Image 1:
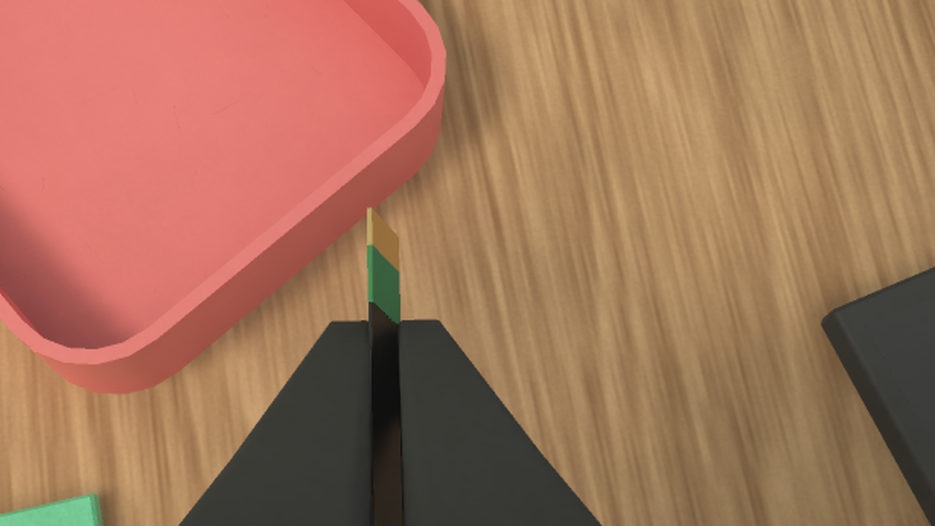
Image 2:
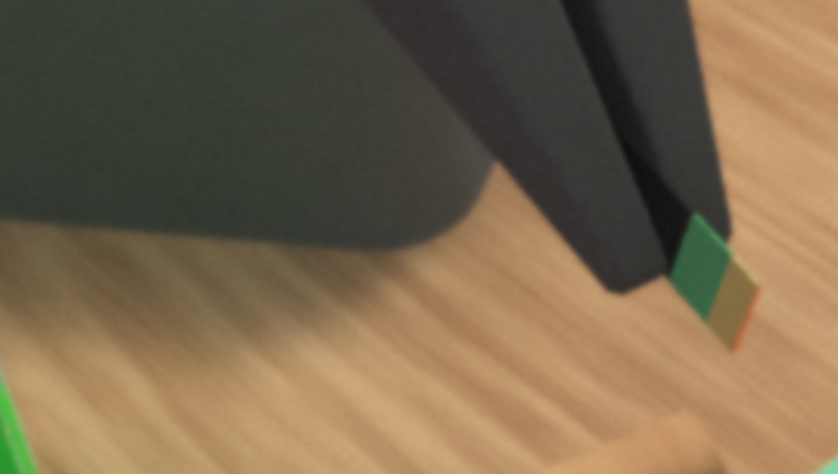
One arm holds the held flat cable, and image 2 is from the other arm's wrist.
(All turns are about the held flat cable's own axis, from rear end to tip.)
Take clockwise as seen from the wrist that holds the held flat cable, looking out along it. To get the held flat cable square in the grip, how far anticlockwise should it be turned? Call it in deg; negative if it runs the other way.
-22
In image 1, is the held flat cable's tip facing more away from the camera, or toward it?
Away
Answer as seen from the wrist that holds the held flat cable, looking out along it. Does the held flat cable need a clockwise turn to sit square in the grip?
Yes
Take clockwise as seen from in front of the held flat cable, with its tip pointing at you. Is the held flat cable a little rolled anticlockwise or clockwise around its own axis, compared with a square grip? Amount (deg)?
22° clockwise
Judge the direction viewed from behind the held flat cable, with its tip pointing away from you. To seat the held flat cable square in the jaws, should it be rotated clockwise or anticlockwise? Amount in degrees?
22° clockwise
